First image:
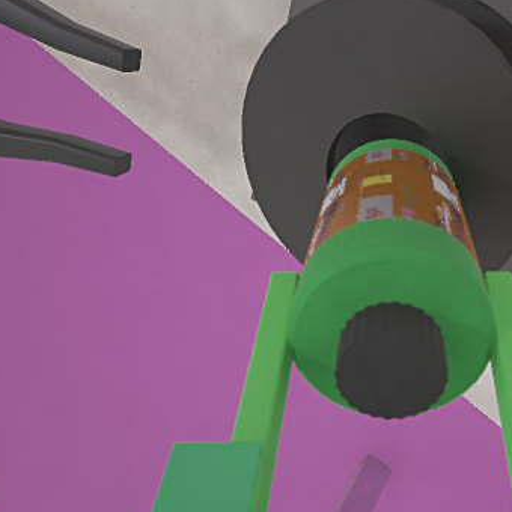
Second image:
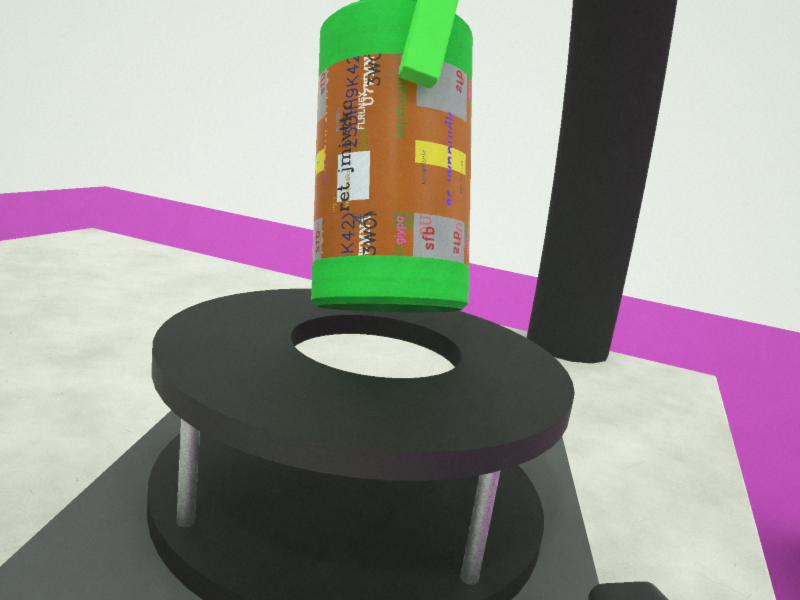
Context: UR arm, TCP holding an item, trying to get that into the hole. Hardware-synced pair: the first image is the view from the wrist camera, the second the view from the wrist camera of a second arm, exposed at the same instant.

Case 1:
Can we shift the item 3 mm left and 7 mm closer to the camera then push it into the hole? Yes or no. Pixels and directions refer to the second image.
No. Tilt the item's rear end 6.2° right and 20.1° closer to the camera, pivoting on its leading end. Then make that move, and slide it straight in.

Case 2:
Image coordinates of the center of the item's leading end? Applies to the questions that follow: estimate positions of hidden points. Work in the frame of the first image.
(391, 203)

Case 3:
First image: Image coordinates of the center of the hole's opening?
(387, 183)

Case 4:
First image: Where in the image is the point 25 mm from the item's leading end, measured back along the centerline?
(391, 230)

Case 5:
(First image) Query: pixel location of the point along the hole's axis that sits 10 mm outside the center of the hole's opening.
(377, 191)

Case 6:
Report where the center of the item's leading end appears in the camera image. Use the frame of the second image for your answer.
(389, 308)

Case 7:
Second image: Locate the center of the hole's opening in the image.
(377, 342)

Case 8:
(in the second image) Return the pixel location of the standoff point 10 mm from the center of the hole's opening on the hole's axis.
(381, 313)

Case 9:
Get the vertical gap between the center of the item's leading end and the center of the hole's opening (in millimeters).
10

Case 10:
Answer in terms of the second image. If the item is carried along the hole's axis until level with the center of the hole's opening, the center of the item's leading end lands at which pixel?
(385, 336)

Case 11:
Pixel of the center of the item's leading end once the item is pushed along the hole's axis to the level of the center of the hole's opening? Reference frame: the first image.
(400, 195)
